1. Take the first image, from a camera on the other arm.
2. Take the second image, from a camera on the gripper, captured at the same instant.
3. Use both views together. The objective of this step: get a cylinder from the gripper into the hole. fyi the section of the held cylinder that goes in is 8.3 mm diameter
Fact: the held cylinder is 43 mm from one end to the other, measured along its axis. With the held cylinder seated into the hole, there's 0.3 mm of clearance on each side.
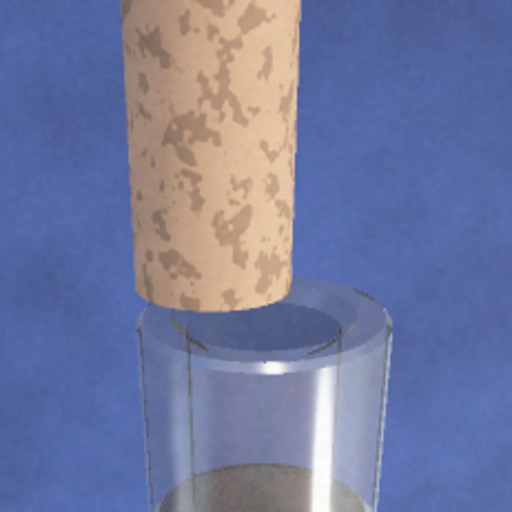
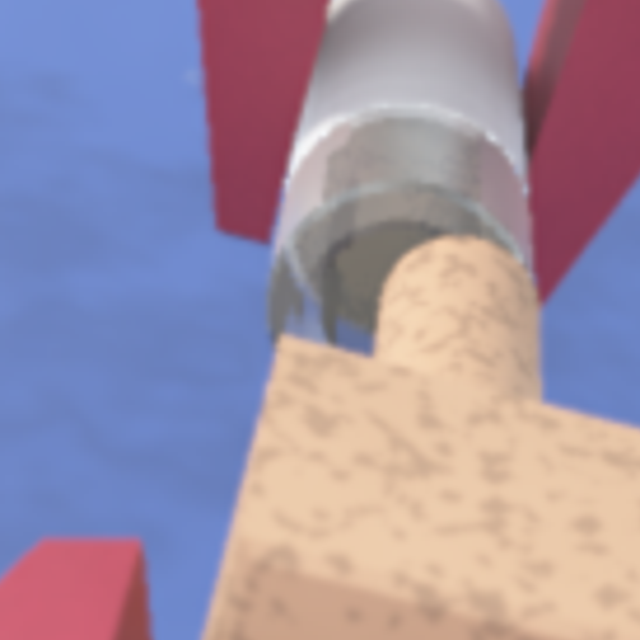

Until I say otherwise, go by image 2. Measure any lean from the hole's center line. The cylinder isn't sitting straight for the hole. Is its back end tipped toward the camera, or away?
Away
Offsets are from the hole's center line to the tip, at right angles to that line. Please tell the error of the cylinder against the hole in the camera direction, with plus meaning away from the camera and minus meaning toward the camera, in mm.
-1.2 mm
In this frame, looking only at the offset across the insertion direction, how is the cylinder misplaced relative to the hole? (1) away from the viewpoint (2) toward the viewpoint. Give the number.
2
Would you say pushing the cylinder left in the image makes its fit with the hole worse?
No
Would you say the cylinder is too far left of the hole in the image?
No
